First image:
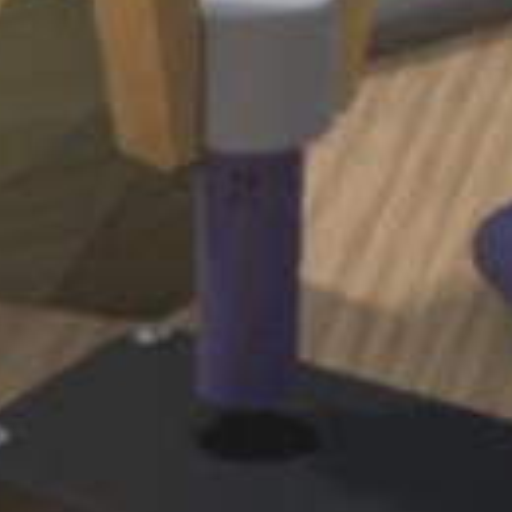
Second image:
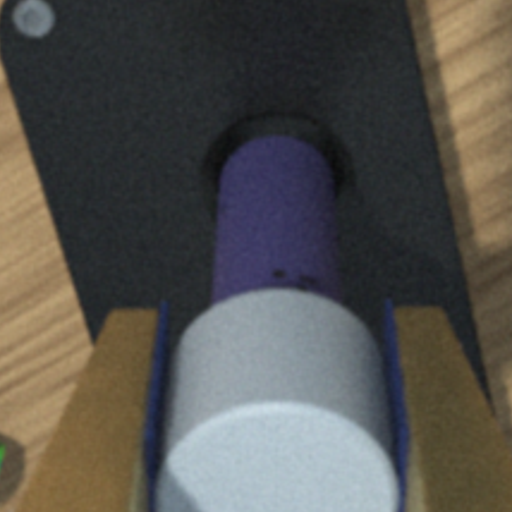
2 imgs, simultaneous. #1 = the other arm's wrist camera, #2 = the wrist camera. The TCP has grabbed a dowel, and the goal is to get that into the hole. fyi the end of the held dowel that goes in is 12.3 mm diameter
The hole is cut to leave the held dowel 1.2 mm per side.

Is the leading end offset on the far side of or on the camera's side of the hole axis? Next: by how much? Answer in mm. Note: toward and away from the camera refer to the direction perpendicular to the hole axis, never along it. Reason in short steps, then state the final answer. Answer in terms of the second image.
The second image: leading end at [277, 186], hole at [277, 181]
The first image: leading end at [247, 386], hole at [259, 428]
Let g be the gap along the axis, d the offset away from the second image's camera, and s the offset to the right in the second image
s ≈ -0.1 mm
In the second image it looks 0.6 mm out along the axis: 0.49 g + 0.87 d = 0.6
In the first image it looks 5.1 mm out along the axis: 0.88 g - 0.35 d + 0.31 s = 5.1
Solving: g = 5.0 mm, d = -2.1 mm
Final answer: camera's side, 2.1 mm
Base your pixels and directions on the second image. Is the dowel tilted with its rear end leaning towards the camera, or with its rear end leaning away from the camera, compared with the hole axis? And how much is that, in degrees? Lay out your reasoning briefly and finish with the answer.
If it were straight, the dowel would be seen about 30° from end-on
It's seen about 30° from end-on
Its rear end leans 30 - 30 = 0°
Final answer: 0°
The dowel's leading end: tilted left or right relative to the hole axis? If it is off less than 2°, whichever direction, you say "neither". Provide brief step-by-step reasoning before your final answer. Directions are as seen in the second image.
Leading end at [277, 186]
30 mm back along its center line: [277, 358]
If it were straight, that would be at [270, 356]
The difference has a component of 6.6 px right
At about 11.27 px/mm, that's 6.6 / 11.27 = 0.6 mm
Its rear end leans asin(0.6 / 30) = 1° that way, so its leading end points left
Final answer: neither
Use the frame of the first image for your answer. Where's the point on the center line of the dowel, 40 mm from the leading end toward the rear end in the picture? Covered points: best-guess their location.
[252, 61]
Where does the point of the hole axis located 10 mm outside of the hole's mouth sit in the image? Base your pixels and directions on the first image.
[259, 353]
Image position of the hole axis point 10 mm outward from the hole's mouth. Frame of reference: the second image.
[276, 228]
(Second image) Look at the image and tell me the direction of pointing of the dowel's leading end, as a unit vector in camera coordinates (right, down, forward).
[-0.03, -0.35, 0.94]
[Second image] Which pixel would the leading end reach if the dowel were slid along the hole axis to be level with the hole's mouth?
[277, 164]
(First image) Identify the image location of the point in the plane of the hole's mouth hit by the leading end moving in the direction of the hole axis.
[247, 422]
